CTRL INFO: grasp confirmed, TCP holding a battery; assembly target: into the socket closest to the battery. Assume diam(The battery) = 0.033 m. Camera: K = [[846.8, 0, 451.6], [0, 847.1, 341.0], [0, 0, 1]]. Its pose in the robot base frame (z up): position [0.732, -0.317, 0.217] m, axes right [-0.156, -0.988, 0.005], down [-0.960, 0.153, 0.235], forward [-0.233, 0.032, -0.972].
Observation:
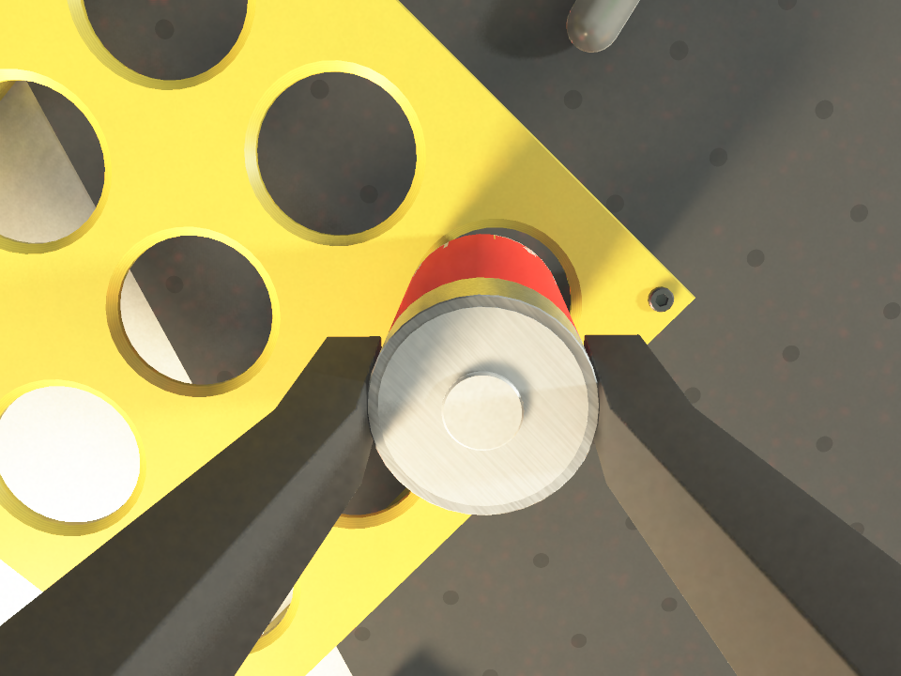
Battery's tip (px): [482, 311]
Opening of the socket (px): [494, 306]
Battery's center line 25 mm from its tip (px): [482, 343]
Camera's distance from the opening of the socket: 18.3 cm
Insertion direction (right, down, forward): [-0.01, -0.24, 0.97]
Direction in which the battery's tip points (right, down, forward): [0.03, -0.26, 0.97]
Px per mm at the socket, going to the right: 4.6
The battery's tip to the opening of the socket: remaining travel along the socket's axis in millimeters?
Unclear from nearly end-on: probably 1 to 20 mm. A look from the side would settle it.
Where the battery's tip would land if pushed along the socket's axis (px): [481, 307]
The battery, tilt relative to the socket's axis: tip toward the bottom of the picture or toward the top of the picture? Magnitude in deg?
1° up
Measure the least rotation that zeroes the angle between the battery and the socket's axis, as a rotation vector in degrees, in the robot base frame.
[2, 1, 0]
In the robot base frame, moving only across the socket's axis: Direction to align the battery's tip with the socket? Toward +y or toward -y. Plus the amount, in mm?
2.9 mm -y
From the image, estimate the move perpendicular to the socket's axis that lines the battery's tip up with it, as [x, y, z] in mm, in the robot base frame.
[-0.1, -2.9, 0.0]
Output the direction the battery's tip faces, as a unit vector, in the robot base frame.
[0.02, -0.04, -1.00]
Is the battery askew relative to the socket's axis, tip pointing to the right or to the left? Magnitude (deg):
2° right
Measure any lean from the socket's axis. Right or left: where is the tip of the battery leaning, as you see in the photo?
right
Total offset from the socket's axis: 2.9 mm
